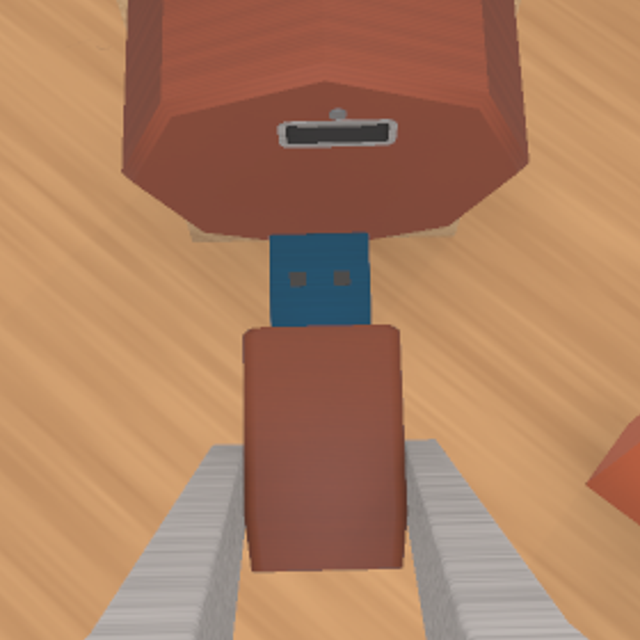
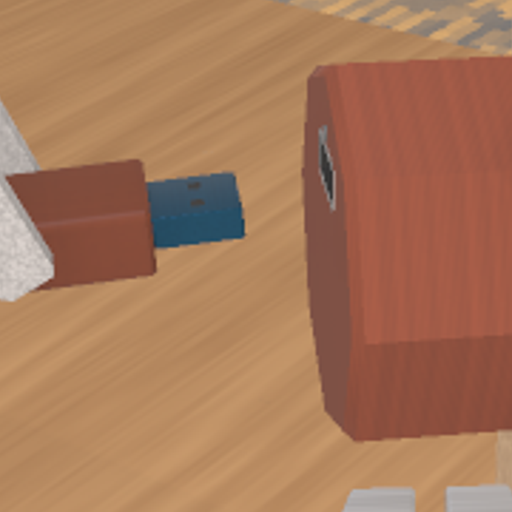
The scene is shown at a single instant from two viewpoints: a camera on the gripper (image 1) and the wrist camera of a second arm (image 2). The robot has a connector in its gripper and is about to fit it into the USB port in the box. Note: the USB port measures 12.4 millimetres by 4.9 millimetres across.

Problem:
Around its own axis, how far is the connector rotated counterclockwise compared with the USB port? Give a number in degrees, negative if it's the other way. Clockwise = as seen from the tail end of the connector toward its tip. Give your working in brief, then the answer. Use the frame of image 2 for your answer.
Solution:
Across its tip, its midline runs from (238, 188) to (241, 219)
Matched to the USB port, that would run from (238, 188) to (241, 219)
So it's rolled about 0°
So: 0

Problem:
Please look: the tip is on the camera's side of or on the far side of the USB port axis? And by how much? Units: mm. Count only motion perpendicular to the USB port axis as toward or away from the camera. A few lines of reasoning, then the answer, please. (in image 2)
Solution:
Image 2: tip at (240, 204), USB port at (326, 169)
Image 1: tip at (318, 238), USB port at (337, 133)
Let g be the gap along the axis, d the offset away from image 2's camera, and s the offset downward in image 2
s ≈ 4.0 mm
In image 2 it looks 11.7 mm out along the axis: 0.99 g + 0.12 d = 11.7
In image 1 it looks -2.7 mm across the axis (right is positive): -0.91 d + 0.4 s = -2.7
Solving: g = 11.2 mm, d = 4.7 mm
So: Far side, 4.7 mm

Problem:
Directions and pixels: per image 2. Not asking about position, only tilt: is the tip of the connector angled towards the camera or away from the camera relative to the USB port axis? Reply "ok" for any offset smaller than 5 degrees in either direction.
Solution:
ok

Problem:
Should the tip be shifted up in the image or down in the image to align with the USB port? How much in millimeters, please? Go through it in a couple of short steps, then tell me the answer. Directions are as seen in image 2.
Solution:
Tip at (240, 204), USB port at (326, 169)
Gap along the axis ≈ 11.3 mm
Pushed straight in, it lands at (323, 199)
Its miss has a component of 30.0 px down in the image
Scale that way ≈ 7.52 px/mm
Offset = 30.0 / 7.52 = 4.0 mm
So: Up, 4.0 mm

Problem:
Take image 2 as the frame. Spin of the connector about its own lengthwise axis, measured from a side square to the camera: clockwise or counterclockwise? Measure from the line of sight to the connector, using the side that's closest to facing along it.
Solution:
Clockwise

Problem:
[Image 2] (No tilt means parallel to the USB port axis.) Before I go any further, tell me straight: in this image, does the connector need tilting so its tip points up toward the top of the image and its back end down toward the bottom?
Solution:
No

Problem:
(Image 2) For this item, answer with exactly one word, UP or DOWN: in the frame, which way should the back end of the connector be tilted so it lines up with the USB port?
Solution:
UP
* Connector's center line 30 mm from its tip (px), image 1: (325, 486)
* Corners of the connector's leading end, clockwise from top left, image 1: (268, 234), (368, 231), (367, 242), (270, 244)
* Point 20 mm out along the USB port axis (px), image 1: (342, 290)
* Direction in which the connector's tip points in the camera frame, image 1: [-0.02, -0.97, 0.25]
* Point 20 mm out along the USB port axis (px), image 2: (174, 177)
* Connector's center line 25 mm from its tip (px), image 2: (51, 228)
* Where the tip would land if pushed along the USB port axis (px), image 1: (316, 154)
